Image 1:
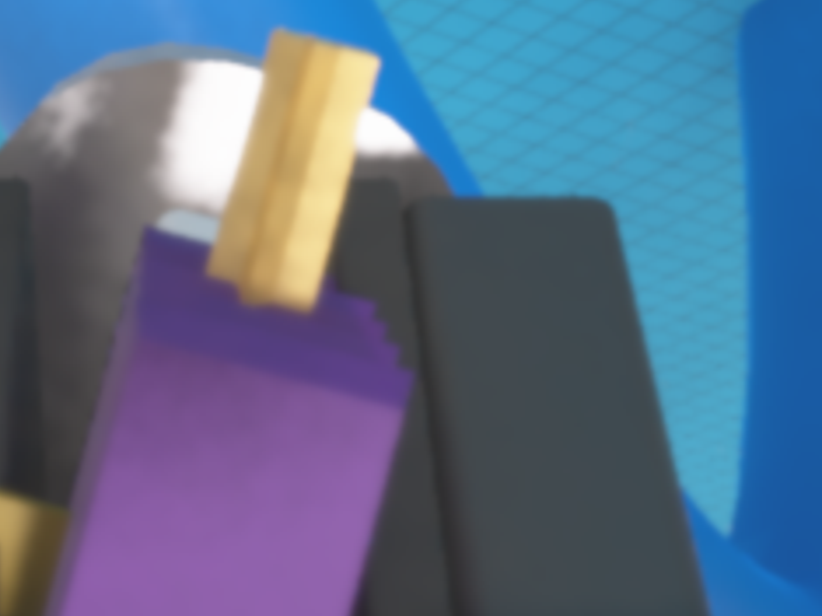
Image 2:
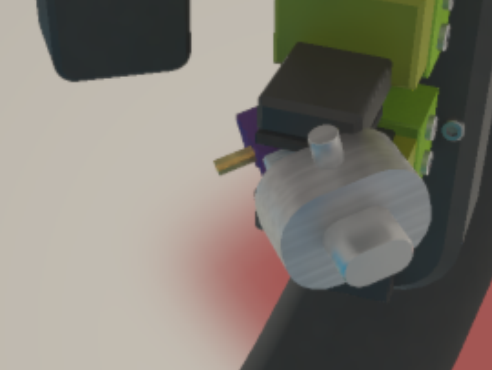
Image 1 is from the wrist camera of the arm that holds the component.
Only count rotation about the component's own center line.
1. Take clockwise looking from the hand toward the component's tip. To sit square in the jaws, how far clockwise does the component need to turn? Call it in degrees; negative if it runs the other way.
-15
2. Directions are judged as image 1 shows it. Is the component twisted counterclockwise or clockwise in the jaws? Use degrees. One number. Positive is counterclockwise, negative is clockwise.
-15
